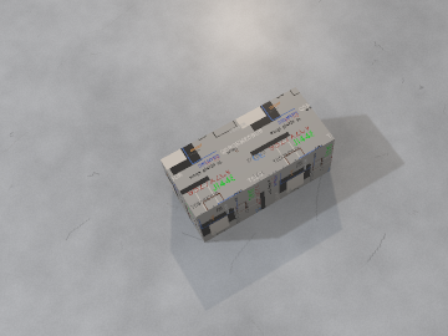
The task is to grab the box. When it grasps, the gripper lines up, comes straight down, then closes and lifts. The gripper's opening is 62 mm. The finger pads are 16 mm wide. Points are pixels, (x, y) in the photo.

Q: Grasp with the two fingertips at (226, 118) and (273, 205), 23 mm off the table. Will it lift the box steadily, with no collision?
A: Yes
